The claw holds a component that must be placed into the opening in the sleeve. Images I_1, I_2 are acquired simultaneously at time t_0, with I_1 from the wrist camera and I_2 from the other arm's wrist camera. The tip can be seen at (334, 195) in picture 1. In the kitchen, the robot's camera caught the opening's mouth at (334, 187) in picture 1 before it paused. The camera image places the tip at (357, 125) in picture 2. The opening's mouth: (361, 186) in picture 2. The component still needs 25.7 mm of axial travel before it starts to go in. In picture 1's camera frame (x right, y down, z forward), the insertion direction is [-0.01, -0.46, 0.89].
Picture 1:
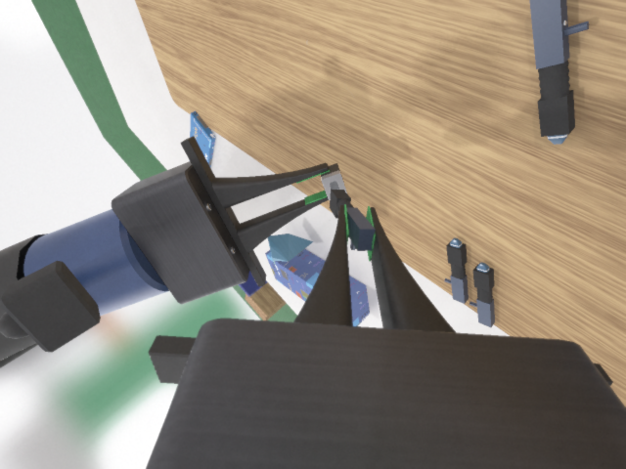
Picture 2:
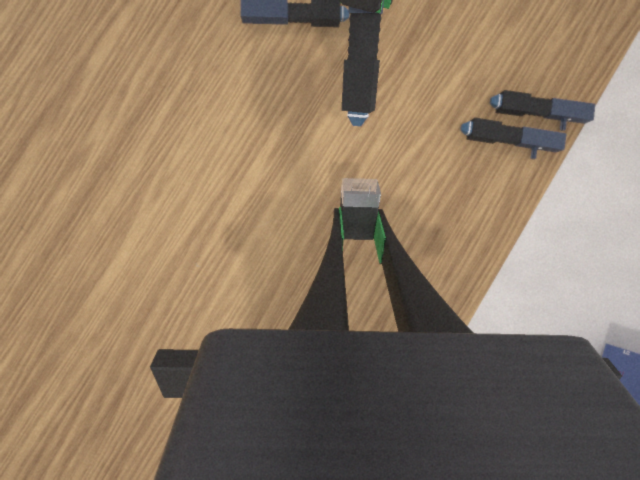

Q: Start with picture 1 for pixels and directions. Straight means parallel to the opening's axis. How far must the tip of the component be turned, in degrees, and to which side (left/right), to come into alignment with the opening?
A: 9 degrees, right
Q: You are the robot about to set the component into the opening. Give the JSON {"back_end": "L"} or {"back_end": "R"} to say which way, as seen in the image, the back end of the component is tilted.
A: {"back_end": "R"}
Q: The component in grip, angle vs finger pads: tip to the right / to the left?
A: Left
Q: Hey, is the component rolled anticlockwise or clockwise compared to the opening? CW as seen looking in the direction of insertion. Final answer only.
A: Clockwise
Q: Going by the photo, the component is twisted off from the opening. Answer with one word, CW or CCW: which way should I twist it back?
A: CCW
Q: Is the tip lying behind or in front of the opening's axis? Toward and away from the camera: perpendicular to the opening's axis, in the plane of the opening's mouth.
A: In front
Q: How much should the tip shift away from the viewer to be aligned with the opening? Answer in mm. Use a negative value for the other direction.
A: 4.1
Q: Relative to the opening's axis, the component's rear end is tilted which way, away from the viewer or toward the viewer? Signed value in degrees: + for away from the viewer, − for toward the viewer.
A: -2
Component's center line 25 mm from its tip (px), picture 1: (345, 210)
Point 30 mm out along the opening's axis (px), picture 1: (338, 205)
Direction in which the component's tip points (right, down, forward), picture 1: [-0.15, -0.40, 0.90]
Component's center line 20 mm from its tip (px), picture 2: (361, 64)
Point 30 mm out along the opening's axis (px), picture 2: (369, 113)
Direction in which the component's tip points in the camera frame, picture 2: [-0.02, 0.86, 0.50]
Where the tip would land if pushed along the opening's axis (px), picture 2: (351, 186)
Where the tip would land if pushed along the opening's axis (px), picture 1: (331, 181)
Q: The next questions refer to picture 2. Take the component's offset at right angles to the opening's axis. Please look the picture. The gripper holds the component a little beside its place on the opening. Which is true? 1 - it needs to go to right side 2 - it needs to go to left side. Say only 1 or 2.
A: 1
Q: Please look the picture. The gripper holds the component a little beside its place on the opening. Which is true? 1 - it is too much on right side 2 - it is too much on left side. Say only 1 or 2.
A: 2
